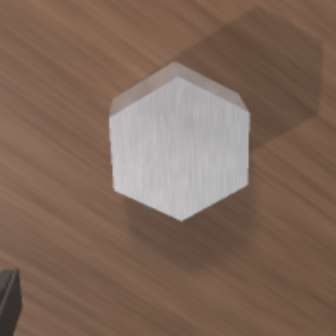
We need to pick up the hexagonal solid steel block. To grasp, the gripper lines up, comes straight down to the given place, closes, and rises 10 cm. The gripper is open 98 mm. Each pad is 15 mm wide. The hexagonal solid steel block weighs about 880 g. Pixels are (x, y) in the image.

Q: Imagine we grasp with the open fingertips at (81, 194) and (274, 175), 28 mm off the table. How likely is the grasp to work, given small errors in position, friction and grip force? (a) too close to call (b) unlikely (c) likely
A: a
